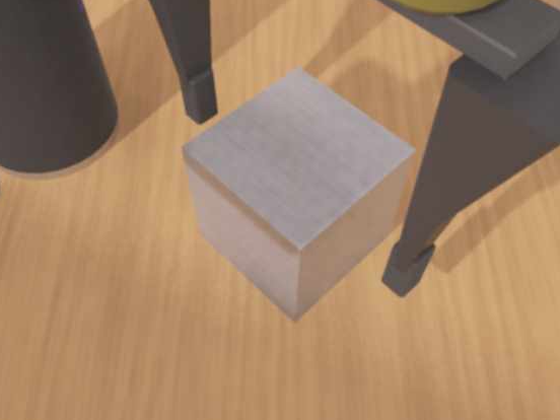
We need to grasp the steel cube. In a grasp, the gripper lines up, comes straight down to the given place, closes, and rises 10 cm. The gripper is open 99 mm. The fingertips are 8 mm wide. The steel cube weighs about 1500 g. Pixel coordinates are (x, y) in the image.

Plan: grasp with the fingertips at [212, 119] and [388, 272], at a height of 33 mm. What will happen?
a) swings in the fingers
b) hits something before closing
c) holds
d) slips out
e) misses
c
